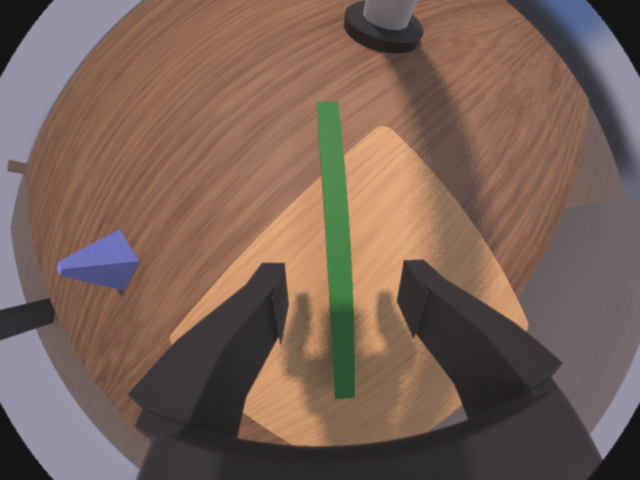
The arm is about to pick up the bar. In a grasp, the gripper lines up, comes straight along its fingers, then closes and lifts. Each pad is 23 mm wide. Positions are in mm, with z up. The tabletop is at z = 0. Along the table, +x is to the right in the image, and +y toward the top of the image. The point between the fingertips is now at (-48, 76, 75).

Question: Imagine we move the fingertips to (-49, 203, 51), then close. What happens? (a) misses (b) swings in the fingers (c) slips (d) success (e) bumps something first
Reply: a
